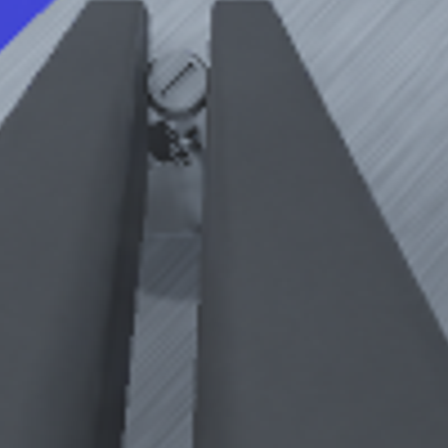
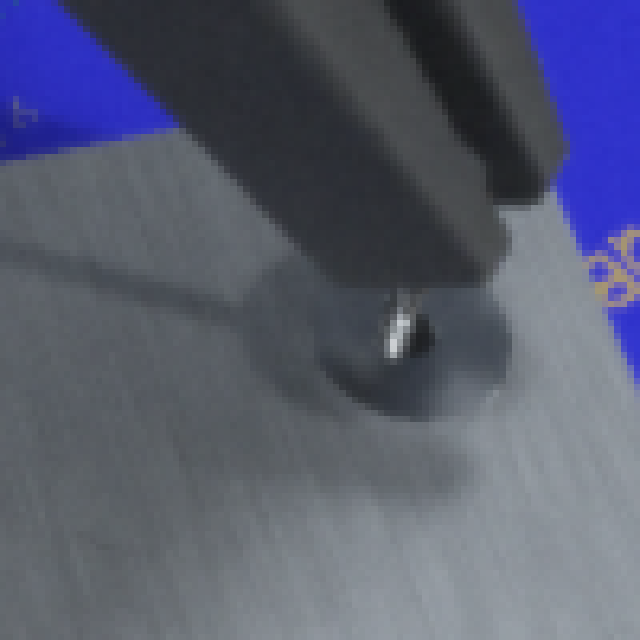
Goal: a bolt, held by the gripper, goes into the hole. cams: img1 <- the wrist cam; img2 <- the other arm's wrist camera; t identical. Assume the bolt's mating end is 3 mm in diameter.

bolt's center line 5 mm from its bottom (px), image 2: (401, 310)
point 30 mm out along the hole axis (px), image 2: (465, 137)
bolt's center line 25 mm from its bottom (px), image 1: (178, 85)
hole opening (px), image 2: (410, 334)
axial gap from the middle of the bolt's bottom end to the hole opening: 0.2 mm
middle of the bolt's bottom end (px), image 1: (186, 151)
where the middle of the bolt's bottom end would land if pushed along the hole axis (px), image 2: (390, 343)
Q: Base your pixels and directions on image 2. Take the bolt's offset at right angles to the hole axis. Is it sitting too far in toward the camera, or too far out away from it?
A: Too far in toward the camera
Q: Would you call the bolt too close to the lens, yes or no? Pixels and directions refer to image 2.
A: Yes
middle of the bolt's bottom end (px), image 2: (390, 341)
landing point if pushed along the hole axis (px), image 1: (186, 151)
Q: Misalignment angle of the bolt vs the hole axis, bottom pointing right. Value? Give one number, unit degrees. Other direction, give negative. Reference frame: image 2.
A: -2
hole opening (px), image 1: (168, 140)
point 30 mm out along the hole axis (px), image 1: (168, 68)
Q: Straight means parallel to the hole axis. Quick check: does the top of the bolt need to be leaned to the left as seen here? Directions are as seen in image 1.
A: No.
